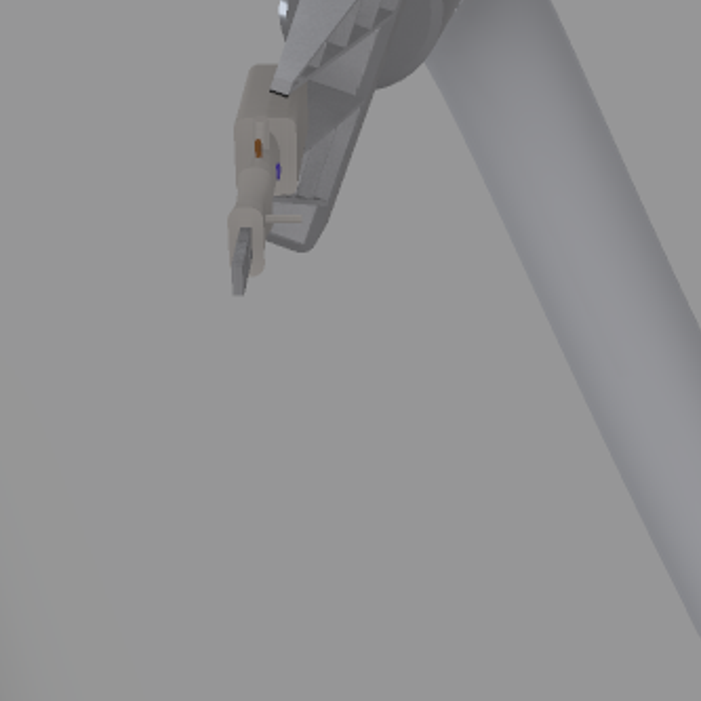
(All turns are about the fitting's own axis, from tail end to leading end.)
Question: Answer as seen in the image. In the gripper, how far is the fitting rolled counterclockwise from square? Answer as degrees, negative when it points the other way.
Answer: 18
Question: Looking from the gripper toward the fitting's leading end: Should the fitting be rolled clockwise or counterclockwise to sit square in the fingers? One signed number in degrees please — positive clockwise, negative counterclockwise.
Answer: -18
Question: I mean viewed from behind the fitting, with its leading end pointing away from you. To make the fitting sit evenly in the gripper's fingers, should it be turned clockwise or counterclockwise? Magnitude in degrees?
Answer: 18° counterclockwise
